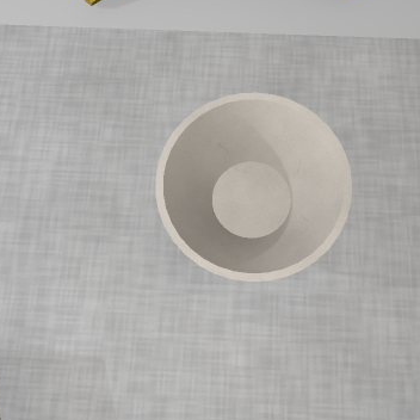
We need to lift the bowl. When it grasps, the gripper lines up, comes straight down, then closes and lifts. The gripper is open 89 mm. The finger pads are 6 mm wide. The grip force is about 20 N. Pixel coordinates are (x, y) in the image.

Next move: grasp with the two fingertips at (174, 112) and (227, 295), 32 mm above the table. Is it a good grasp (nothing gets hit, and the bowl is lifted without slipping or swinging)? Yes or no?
No
